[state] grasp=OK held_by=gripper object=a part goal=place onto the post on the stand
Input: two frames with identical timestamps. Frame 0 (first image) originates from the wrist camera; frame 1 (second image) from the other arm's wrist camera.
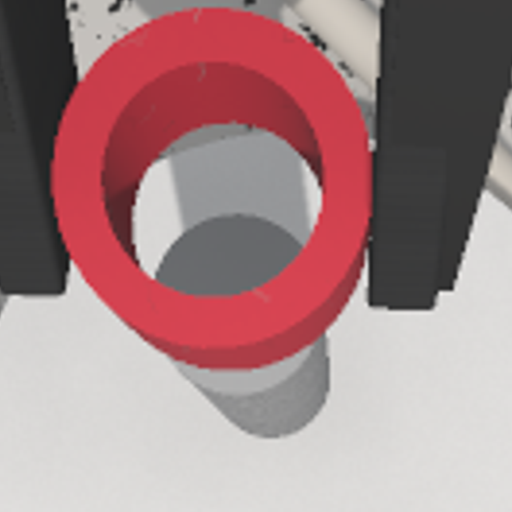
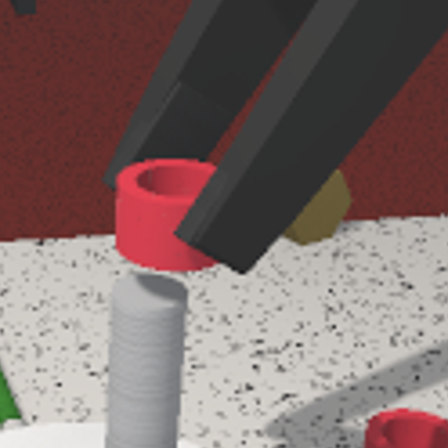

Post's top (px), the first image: (236, 305)
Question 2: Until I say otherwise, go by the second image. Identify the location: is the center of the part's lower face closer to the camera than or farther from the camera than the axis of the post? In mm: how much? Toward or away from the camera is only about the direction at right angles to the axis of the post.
Farther, 2.8 mm
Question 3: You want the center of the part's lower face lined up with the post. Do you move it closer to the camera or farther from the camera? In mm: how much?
Closer, 2.8 mm
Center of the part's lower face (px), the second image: (172, 246)
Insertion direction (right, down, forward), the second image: [0.02, 0.89, 0.45]
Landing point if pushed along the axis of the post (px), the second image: (170, 286)
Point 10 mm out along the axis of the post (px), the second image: (152, 249)
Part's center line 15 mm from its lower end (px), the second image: (176, 183)
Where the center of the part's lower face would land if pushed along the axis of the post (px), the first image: (238, 249)
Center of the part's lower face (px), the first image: (229, 226)
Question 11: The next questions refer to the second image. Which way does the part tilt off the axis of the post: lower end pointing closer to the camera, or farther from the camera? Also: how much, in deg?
0°
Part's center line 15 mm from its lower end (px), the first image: (213, 182)
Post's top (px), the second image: (149, 290)
